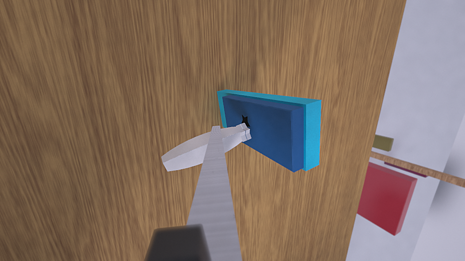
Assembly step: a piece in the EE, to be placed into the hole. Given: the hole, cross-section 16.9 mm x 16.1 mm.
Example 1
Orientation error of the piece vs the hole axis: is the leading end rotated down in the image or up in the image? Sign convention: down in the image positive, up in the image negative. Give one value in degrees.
-4
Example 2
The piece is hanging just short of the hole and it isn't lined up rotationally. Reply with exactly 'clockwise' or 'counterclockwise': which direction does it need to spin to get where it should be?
counterclockwise
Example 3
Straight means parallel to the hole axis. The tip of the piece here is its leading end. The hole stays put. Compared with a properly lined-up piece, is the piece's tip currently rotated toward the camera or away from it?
The tip is rotated 7° toward the camera.
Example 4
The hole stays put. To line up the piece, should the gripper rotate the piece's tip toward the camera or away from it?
Rotate the tip 7° away from the camera.
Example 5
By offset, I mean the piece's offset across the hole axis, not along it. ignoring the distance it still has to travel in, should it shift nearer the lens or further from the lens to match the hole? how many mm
further from the lens, 6 mm
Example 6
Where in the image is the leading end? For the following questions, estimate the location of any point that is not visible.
x=247, y=131
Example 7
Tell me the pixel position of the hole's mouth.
x=245, y=122
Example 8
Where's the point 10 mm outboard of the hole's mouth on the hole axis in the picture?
x=236, y=124
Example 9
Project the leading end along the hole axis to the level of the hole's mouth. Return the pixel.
x=251, y=129
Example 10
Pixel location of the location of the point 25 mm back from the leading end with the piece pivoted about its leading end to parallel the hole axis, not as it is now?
x=223, y=138
